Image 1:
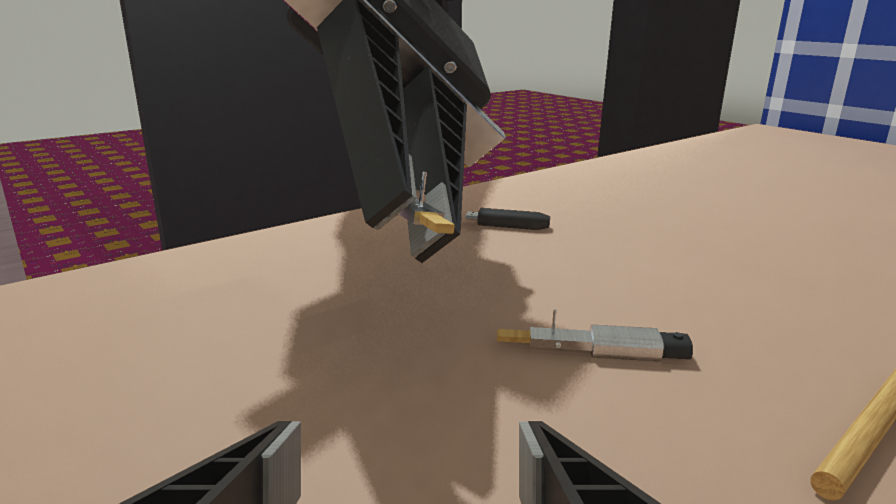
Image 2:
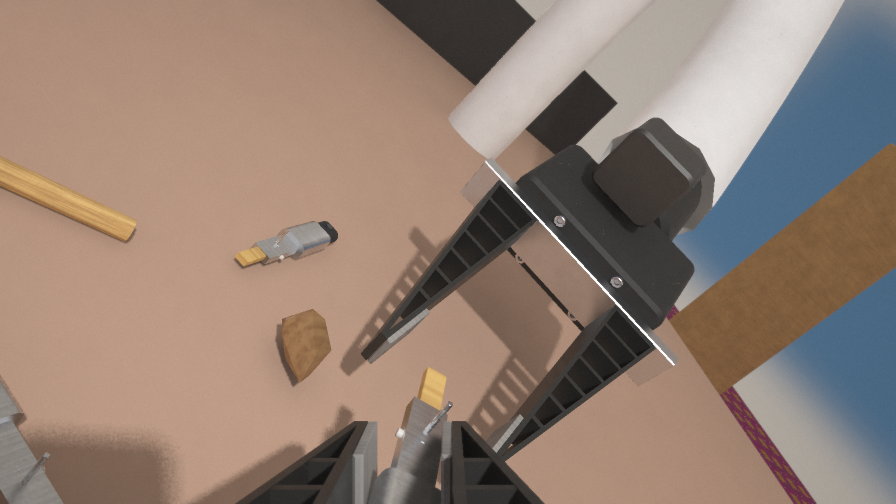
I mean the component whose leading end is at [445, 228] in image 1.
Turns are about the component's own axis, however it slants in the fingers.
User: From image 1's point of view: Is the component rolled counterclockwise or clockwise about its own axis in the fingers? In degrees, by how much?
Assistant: counterclockwise, 31.6°
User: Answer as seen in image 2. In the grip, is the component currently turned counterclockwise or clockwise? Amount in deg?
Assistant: clockwise, 31.6°
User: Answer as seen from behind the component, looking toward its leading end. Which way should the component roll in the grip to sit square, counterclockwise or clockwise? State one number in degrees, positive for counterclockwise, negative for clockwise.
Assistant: 31.6
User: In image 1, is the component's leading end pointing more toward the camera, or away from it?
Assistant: toward
